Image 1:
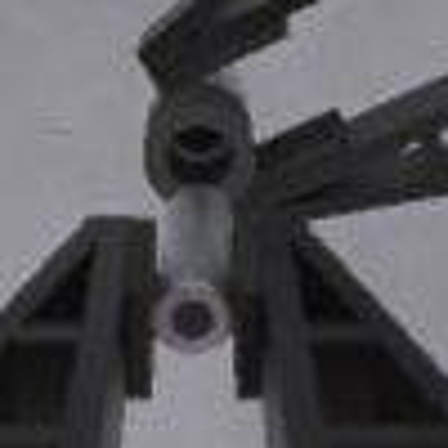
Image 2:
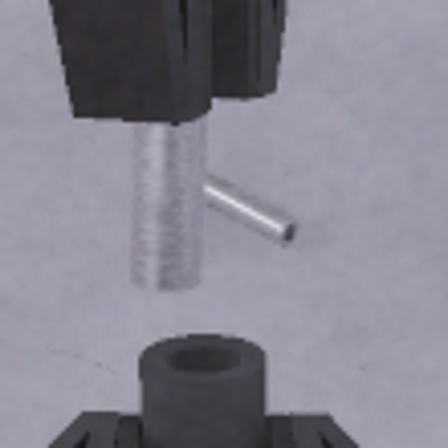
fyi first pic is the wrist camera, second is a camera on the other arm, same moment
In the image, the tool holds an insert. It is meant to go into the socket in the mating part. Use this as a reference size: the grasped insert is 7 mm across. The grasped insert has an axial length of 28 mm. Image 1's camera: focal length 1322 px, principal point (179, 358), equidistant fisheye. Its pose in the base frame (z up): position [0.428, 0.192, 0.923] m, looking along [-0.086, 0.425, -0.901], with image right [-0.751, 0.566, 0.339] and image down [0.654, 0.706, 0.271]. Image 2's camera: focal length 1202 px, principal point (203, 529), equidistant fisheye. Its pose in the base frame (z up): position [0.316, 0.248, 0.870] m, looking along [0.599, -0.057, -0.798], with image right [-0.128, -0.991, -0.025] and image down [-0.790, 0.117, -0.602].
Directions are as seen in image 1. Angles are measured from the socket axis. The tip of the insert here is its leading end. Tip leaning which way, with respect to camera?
Away from the camera.
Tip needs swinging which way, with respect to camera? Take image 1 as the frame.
Toward the camera.
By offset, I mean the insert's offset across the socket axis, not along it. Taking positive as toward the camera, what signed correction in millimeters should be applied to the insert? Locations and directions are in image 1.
+4.0 mm
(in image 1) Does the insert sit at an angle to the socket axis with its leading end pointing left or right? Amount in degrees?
right, 1°
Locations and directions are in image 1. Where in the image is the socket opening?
(199, 159)
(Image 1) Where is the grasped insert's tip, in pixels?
(199, 216)
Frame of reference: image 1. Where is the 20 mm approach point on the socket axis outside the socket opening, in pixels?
(200, 225)
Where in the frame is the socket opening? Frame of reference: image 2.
(203, 356)
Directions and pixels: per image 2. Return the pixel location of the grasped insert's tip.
(166, 279)
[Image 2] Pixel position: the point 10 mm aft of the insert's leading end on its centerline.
(168, 179)
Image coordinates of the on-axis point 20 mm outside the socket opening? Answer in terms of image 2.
(200, 156)
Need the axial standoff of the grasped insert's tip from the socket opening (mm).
7.4 mm
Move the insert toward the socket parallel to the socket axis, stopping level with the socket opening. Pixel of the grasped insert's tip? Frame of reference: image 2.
(167, 350)
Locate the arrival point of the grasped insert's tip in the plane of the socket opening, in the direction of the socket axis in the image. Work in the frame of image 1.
(199, 192)
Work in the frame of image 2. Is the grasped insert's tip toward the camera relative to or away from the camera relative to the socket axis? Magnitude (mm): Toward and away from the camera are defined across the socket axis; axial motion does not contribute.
away, 2.0 mm
